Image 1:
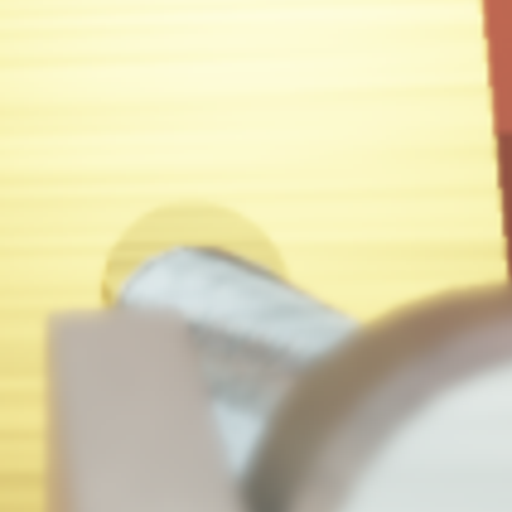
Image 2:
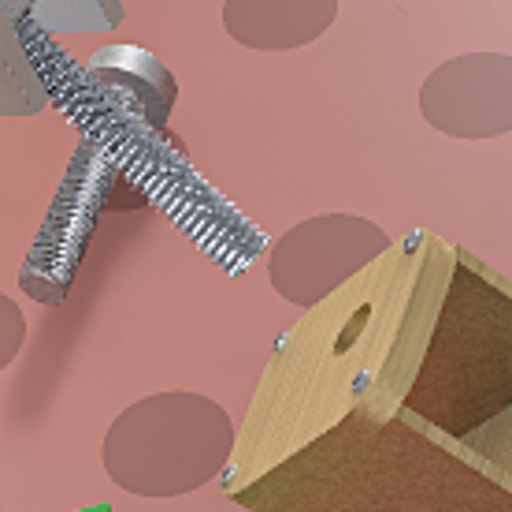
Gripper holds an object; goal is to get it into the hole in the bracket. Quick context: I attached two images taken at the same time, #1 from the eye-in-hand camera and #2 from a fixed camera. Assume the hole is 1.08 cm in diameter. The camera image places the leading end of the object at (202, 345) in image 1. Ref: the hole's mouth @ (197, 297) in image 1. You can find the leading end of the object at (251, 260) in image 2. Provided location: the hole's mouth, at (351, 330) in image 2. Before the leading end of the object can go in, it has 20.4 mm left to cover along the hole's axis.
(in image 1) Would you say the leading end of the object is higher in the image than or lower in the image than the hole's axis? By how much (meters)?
0.000 m
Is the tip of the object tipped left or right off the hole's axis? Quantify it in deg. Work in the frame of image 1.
Left, 12°
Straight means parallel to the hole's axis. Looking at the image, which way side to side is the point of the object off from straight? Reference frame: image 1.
Left
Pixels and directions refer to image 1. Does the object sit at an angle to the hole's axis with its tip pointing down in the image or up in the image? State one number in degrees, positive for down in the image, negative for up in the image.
-1
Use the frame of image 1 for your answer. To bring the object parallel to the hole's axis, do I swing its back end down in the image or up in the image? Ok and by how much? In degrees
Up, 1°
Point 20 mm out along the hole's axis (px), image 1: (190, 346)
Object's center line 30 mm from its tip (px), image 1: (354, 465)
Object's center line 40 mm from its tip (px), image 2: (64, 82)
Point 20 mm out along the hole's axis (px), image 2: (252, 264)
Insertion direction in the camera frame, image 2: [0.76, 0.48, 0.44]
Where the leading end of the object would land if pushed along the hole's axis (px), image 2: (352, 327)
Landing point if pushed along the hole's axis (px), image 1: (208, 295)
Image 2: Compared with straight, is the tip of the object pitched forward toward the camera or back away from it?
The tip is pitched forward toward the camera.
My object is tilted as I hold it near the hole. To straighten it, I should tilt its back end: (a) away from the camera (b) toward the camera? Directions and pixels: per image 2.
b
